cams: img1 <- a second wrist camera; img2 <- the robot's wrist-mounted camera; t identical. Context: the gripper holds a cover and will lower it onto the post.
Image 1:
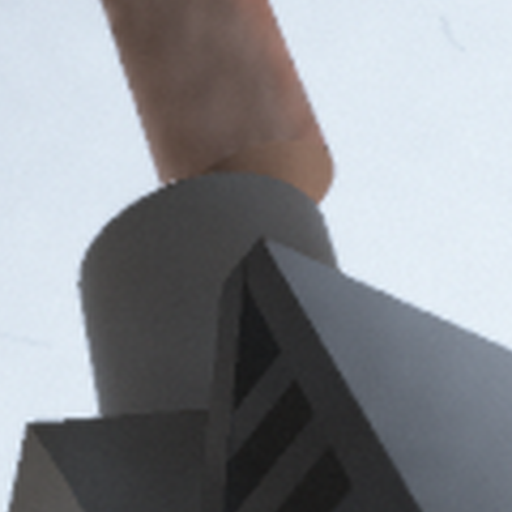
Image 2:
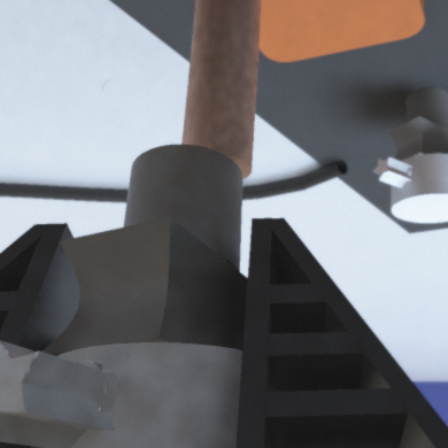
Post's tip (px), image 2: (216, 168)
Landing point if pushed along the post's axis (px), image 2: (189, 160)
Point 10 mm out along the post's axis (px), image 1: (312, 353)
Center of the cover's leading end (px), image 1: (203, 258)
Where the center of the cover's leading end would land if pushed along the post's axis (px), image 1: (193, 227)
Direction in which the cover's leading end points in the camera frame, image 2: [-0.03, -0.89, 0.45]
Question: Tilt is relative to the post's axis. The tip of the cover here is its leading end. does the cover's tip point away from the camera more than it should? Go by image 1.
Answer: yes
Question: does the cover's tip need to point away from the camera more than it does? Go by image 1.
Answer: no
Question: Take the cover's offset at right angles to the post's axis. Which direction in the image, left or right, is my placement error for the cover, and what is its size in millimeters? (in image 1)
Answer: Left, 4.0 mm
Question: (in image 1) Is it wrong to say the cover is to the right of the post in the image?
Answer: Yes
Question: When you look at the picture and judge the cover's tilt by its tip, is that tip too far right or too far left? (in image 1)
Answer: The tip is too far right.
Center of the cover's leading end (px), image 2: (188, 174)
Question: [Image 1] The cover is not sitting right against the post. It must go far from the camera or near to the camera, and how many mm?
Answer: Near to the camera, by 0.7 mm.
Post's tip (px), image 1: (254, 195)
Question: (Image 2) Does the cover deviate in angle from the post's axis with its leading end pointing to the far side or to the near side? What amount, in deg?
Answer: Far side, 9°
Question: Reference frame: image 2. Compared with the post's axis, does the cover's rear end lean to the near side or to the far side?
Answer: Near side
